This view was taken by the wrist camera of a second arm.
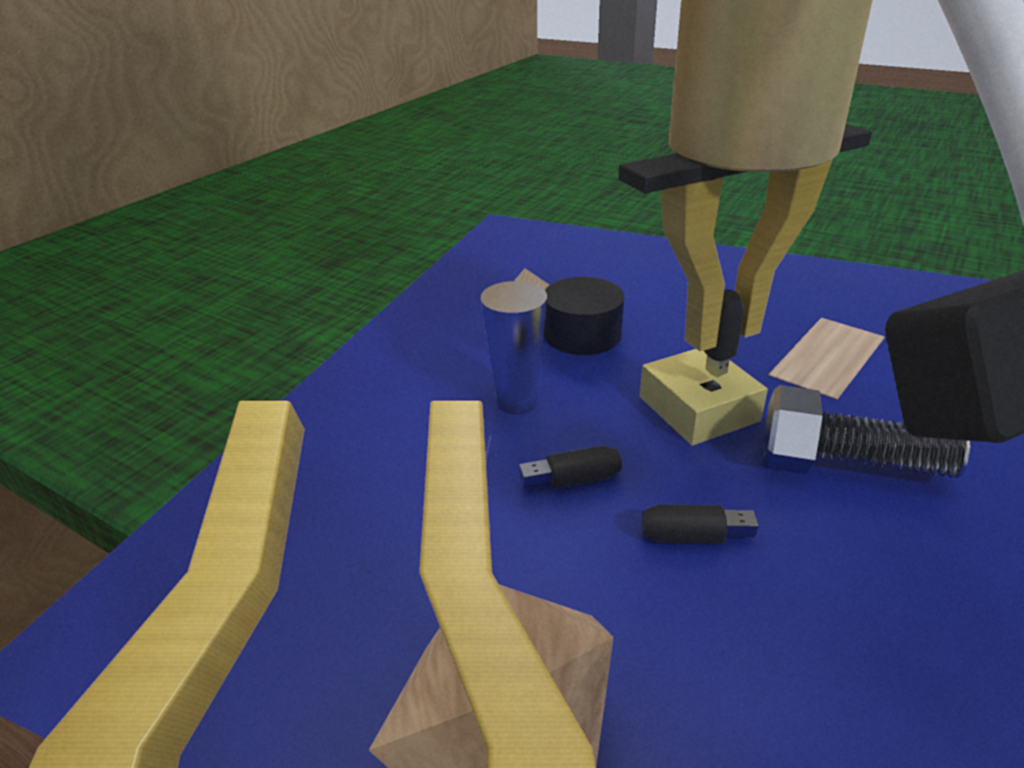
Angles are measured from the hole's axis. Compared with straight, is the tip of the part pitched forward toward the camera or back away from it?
The tip is pitched back away from the camera.

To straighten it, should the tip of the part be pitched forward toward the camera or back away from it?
The tip should be pitched forward toward the camera.

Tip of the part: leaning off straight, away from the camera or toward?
Away

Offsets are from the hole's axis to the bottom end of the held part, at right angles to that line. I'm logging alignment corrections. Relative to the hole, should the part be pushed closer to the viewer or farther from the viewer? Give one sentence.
It should be pushed closer to the viewer.

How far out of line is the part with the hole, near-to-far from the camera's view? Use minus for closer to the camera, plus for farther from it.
+2.1 mm

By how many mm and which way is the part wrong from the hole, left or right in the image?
1.5 mm right

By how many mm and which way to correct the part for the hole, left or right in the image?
1.5 mm left
